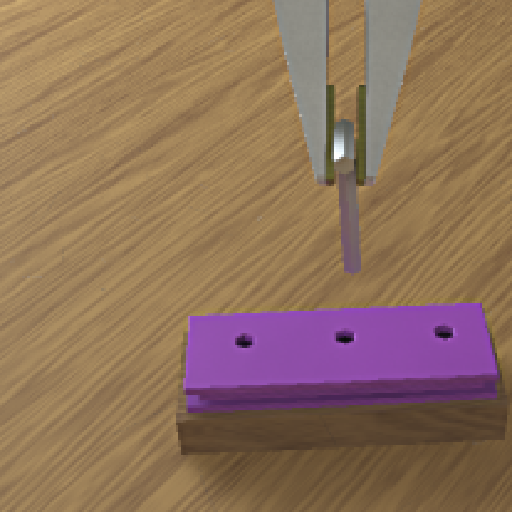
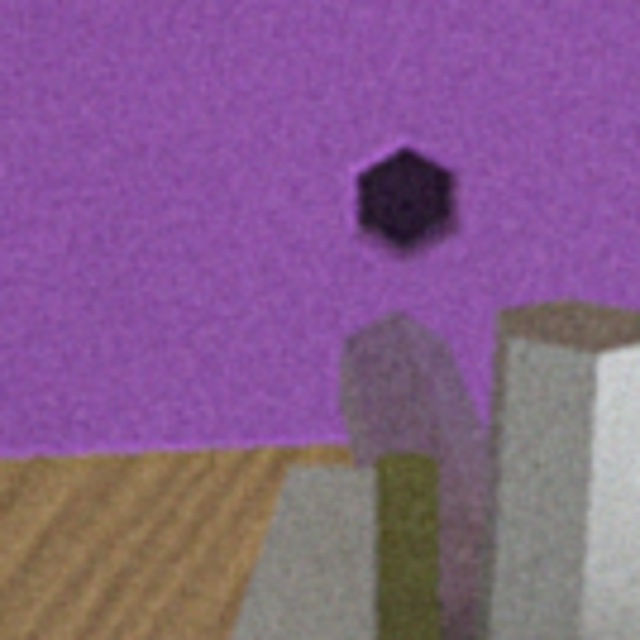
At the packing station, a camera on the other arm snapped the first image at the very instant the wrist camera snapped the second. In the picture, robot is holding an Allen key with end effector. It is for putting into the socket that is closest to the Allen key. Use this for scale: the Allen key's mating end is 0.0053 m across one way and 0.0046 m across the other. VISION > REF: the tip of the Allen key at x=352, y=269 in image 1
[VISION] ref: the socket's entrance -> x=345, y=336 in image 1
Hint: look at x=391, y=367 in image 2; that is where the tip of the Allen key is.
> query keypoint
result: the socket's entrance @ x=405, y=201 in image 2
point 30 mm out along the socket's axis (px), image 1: x=343, y=247
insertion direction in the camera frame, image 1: [0.06, 0.76, 0.65]
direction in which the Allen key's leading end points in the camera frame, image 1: [0.10, 0.76, 0.65]
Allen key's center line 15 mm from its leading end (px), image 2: x=435, y=495
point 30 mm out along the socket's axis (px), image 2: x=461, y=398
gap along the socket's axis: 21.8 mm
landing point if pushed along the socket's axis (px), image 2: x=361, y=229
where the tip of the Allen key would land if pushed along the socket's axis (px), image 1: x=353, y=332
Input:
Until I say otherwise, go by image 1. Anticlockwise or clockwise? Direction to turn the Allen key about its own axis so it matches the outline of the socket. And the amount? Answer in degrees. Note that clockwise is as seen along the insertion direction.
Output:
anticlockwise, 3.9 degrees
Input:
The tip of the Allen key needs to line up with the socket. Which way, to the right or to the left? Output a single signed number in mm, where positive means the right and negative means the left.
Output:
-2.2
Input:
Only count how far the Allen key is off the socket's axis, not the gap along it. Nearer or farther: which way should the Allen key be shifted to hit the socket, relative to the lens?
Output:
Nearer
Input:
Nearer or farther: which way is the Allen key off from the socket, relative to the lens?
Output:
Farther
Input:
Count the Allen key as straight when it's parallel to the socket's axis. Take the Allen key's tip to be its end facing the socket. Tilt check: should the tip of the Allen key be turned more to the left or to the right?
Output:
left
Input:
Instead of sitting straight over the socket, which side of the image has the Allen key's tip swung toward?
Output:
Right
